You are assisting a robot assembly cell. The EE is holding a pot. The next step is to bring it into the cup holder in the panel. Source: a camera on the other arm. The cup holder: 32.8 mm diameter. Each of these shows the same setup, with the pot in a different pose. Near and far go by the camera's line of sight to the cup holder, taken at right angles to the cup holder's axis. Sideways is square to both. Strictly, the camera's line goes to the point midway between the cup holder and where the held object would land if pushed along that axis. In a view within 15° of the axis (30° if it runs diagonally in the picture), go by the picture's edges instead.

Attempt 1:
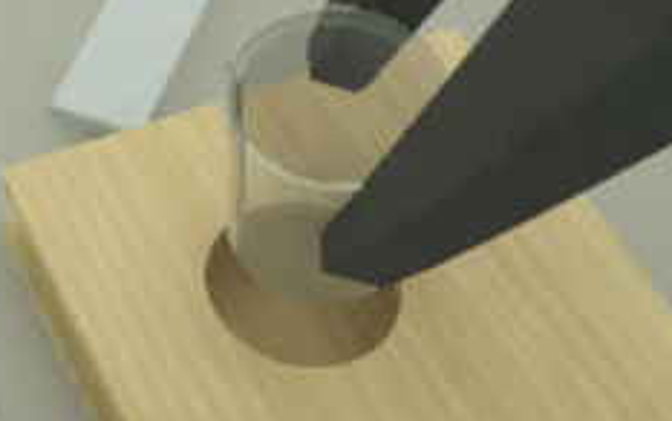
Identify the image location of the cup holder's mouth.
(303, 281)
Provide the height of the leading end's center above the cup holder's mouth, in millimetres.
8

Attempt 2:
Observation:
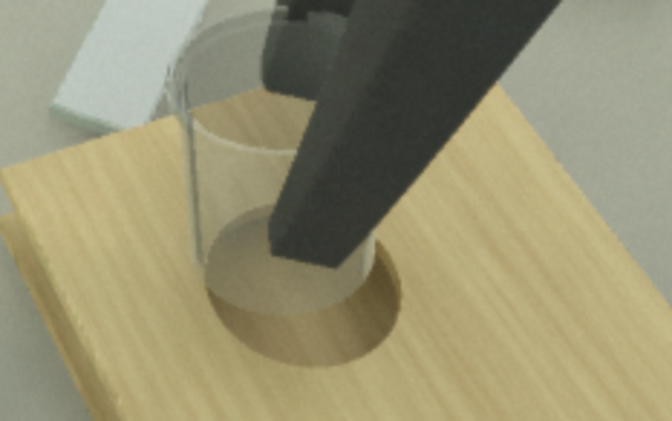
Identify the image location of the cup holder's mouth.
(303, 281)
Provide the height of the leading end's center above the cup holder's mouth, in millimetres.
9

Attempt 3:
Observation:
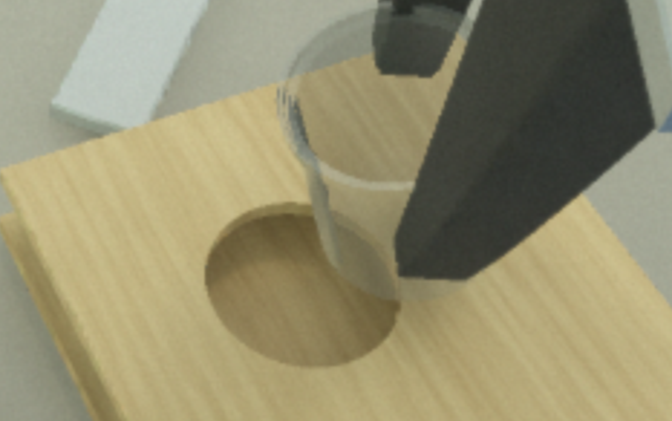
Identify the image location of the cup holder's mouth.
(303, 281)
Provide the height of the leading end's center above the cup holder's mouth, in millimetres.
11

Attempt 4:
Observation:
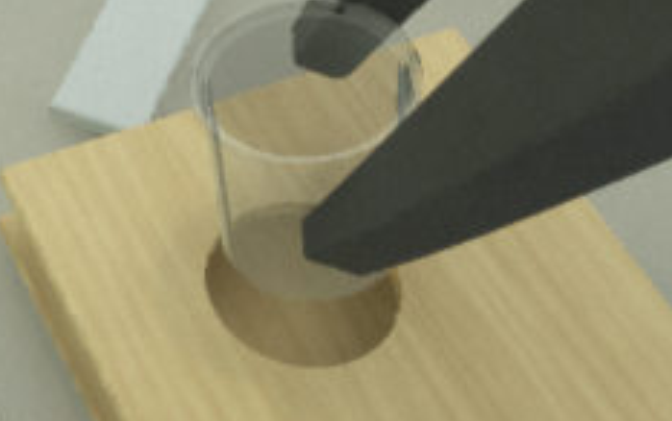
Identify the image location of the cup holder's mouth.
(303, 281)
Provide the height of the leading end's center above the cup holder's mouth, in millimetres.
9
